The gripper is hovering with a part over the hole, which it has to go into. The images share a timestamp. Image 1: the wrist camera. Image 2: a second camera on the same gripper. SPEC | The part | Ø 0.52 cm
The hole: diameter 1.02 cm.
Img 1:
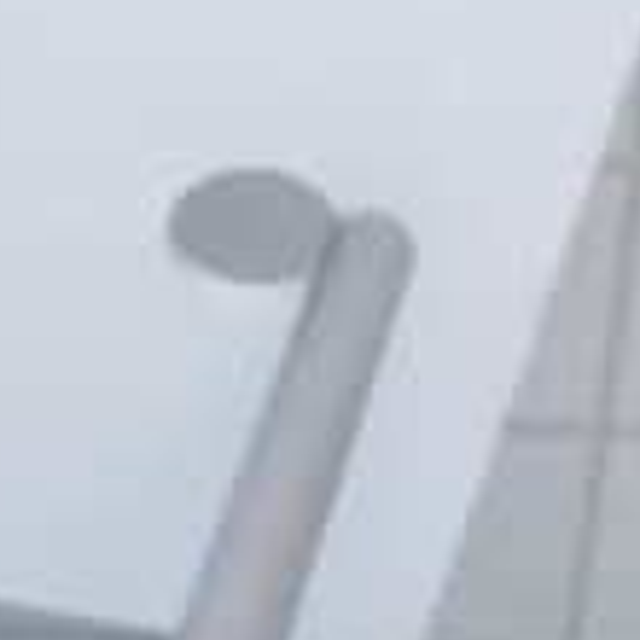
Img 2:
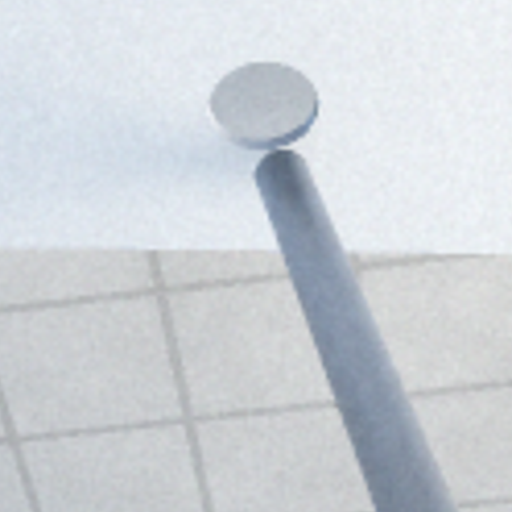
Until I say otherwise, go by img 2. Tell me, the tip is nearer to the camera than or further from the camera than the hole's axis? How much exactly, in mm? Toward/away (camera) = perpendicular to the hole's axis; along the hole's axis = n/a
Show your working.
Img 2: tip at (281, 173), hole at (263, 107)
Img 1: tip at (371, 250), hole at (254, 237)
Let g be the gap along the axis, d the offset away from img 2's camera, and s the offset to the right in img 2
s ≈ 1.0 mm
In img 2 it looks 6.4 mm out along the axis: 0.61 g + 0.8 d = 6.4
In img 1 it looks 6.8 mm across the axis (right is positive): 1.0 d + 0.02 s = 6.8
Solving: g = 1.6 mm, d = 6.8 mm
Answer: 6.8 mm further
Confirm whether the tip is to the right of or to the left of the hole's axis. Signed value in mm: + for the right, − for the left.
1.0
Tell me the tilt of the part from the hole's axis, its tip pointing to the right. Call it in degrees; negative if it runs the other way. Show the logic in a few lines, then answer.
Tip at (281, 173)
30 mm back along its center line: (354, 356)
If it were straight, that would be at (306, 417)
The difference has a component of 52.9 px to the right
At about 12.85 px/mm, that's 52.9 / 12.85 = 4.1 mm
Its back end leans asin(4.1 / 30) = 8° that way, so its tip points to the left
Answer: -8
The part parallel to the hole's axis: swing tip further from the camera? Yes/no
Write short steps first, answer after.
If it were straight, the part would be seen about 40° from end-on
It's seen about 30° from end-on
Its back end leans 40 - 30 = 10° nearer to the camera, so its tip points further from the camera
Answer: no
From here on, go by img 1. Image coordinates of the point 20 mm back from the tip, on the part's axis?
(302, 439)
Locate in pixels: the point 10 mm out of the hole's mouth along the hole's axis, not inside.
(247, 349)
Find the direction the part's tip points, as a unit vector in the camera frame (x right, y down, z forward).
[0.15, -0.47, 0.87]
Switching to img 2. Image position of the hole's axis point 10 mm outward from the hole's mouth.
(270, 176)
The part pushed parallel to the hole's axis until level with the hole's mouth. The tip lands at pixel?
(280, 162)
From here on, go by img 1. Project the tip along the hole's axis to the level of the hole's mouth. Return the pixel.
(372, 232)
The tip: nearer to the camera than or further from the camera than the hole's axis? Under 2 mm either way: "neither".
neither
